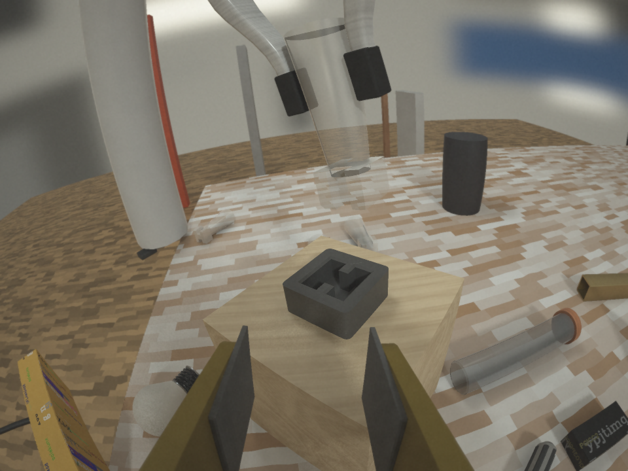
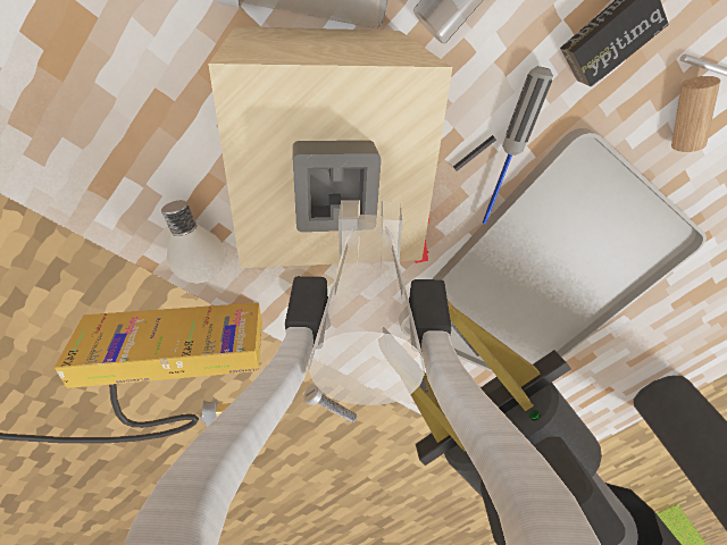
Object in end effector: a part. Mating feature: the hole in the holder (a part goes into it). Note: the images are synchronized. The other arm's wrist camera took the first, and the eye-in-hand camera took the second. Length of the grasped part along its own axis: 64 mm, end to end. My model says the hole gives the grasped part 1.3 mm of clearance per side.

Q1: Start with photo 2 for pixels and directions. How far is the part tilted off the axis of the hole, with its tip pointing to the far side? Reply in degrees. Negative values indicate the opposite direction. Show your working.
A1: If it were straight, the part would be seen about 32° from end-on
It's seen about 29° from end-on
Its back end leans 32 - 29 = 3° to the near side, so its tip points to the far side
Final answer: 3
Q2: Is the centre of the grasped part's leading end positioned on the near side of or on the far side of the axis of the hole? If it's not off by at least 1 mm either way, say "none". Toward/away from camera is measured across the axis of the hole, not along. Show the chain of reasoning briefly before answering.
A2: Photo 2: tip at x=370, y=223, hole at x=337, y=194
Photo 1: tip at x=356, y=201, hole at x=336, y=276
Let g be the gap along the axis, d the offset away from photo 2's camera, and s the offset to the right in photo 2
s ≈ 9.2 mm
In photo 2 it looks 11.6 mm out along the axis: 0.45 g + 0.89 d - 0.05 s = 11.6
In photo 1 it looks 27.0 mm out along the axis: 0.8 g - 0.54 d - 0.24 s = 27.0
Solving: g = 34.0 mm, d = -3.7 mm
Final answer: Near side
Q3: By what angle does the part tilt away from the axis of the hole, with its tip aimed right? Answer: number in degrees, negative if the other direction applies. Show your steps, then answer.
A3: Tip at x=370, y=223
50 mm back along its center line: x=367, y=325
If it were straight, that would be at x=401, y=327
The difference has a component of 32.3 px left
At about 4.1 px/mm, that's 32.3 / 4.1 = 7.9 mm
Its back end leans asin(7.9 / 50) = 9° that way, so its tip points right
Final answer: 9
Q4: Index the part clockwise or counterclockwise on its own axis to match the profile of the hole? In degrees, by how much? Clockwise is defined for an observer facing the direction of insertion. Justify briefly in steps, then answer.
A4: Across its tip, its midline runs from x=344, y=223 to x=395, y=224
Matched to the hole, that would run from x=344, y=222 to x=395, y=225
So it's rolled about 2° counterclockwise
Final answer: Clockwise, 2°
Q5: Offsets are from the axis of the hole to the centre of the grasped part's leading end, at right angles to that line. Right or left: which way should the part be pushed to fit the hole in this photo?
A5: It should be pushed to the left.
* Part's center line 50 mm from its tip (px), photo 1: x=327, y=67
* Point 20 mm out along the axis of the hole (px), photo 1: x=332, y=235
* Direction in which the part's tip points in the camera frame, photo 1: [0.22, 0.90, 0.37]
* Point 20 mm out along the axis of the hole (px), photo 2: x=342, y=219
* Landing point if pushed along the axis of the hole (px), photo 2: x=357, y=181
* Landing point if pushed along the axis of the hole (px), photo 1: x=359, y=274
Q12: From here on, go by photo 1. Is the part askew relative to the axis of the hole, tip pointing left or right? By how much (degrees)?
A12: Right, 7°
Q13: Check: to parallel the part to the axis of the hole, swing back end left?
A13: No
